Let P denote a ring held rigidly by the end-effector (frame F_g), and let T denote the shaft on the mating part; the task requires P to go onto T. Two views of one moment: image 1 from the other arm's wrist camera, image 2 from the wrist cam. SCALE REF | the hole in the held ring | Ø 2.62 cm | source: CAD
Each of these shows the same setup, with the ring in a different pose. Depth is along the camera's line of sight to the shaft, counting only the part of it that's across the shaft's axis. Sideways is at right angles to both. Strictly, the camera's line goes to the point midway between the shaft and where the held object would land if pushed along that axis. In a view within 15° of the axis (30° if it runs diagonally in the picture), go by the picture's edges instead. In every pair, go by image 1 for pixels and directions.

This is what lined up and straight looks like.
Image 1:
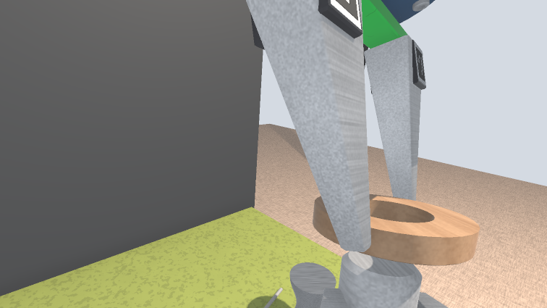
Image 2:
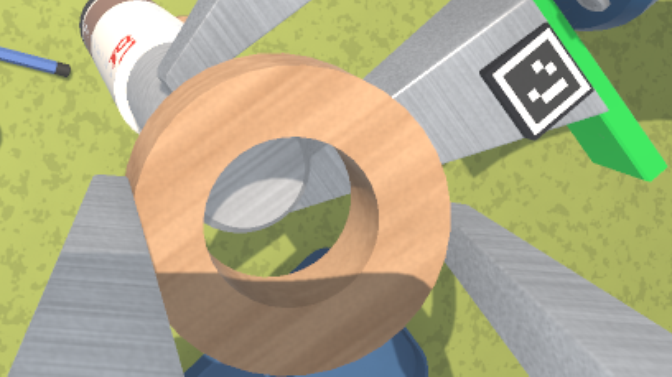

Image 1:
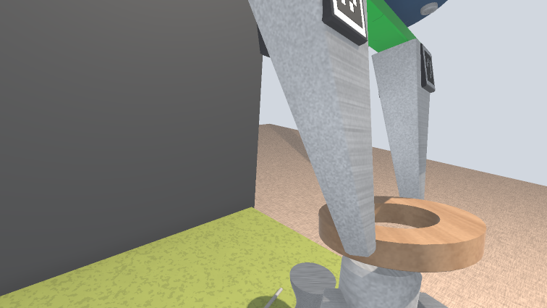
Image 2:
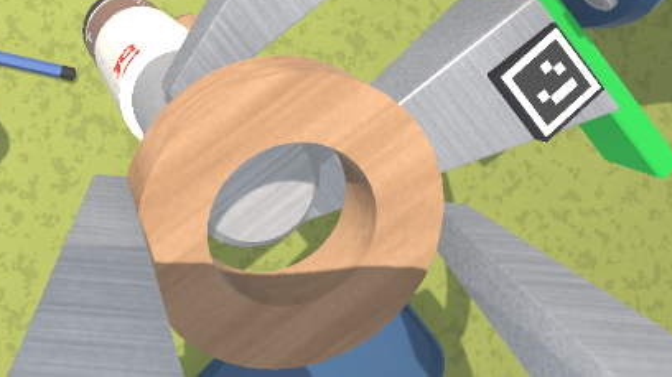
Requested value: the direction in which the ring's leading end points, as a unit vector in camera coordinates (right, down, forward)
[0.05, 0.98, 0.18]
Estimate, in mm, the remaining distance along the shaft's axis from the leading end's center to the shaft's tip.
9.0 mm
